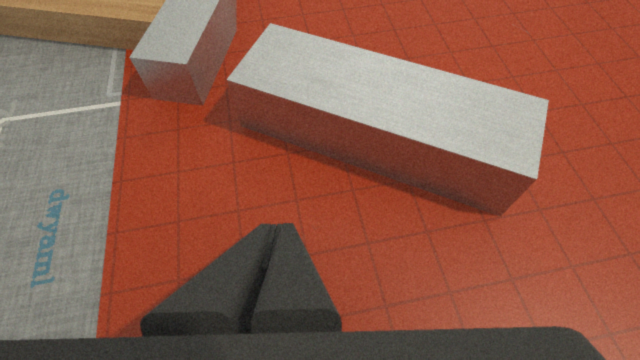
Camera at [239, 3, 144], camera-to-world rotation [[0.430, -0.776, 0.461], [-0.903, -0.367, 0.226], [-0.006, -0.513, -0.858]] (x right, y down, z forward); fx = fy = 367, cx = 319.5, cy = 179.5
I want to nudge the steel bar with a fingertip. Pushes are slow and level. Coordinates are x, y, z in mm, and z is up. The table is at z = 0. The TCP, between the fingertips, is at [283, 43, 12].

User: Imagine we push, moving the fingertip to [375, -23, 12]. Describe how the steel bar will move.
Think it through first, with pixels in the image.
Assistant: The push goes from [277, 231] to [497, 119].
In the image, it goes mostly right.
The center of mass is at [378, 114]. Projected to the push's height, it's at [377, 120].
The push's line passes below the center of mass.
Pushing right, below the center of mass, turns it counterclockwise.
Answer: It slides, and turns counterclockwise by about 30° (seen from above).
